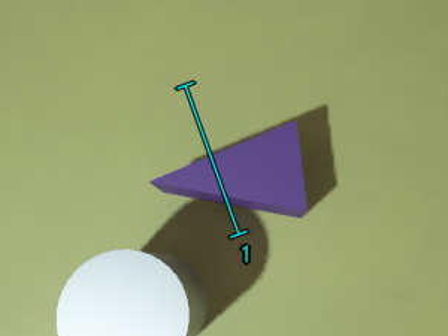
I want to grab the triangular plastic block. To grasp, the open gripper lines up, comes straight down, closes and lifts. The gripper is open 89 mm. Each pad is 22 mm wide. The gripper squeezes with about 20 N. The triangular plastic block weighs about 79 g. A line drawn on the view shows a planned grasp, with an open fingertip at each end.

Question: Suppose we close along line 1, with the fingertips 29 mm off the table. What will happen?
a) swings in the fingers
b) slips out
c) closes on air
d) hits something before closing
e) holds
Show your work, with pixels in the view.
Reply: Open fingertips: (185, 85) and (238, 234)
Way in: clear.
The fingers overlap it by 15 mm from their tips.
Width at the pads: 27 mm
Once gripped, the pads press on it about 15° from head-on.
Weight: about 79 g
Center of mass: (251, 177), 17 mm horizontally from the middle of where it's gripped
The pads can hold that.
Answer: e
